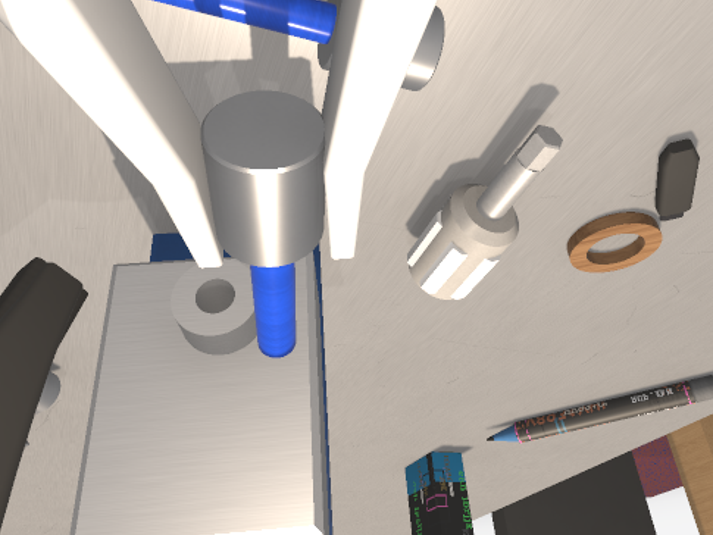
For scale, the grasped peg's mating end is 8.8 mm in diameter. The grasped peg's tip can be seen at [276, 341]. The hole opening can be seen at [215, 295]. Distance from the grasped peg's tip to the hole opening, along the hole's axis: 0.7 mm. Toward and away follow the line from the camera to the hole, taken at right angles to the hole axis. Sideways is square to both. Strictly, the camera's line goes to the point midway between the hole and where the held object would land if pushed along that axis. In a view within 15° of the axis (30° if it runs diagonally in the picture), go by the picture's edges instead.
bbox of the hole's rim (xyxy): [195, 278, 235, 313]
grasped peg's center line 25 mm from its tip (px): [273, 277]
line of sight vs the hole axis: 31°
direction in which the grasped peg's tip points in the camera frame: [-0.09, 0.64, 0.76]
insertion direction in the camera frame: [-0.02, 0.56, 0.83]
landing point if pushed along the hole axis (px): [277, 342]
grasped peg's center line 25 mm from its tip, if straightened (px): [263, 288]
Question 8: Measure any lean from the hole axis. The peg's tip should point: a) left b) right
b
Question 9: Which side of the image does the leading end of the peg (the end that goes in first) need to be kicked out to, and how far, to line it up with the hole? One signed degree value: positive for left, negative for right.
-6°
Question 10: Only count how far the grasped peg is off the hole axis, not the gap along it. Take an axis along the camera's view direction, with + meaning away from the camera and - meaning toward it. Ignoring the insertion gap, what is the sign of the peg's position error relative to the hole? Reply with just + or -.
-
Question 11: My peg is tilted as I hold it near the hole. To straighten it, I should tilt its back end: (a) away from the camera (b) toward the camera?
b
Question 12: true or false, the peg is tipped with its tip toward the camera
true
